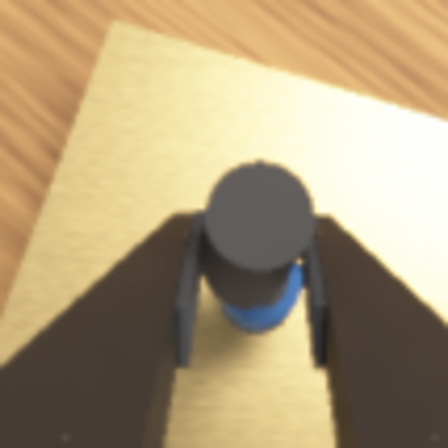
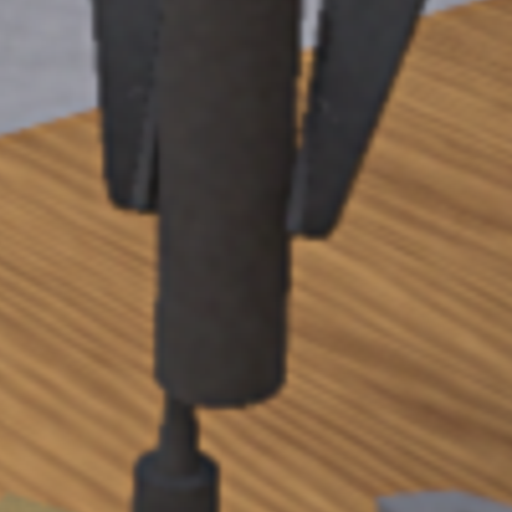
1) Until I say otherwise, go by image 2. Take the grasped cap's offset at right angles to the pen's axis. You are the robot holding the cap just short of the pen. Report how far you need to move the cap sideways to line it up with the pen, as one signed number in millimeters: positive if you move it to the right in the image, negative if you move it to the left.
-4 mm
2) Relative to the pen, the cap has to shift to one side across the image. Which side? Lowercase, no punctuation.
left
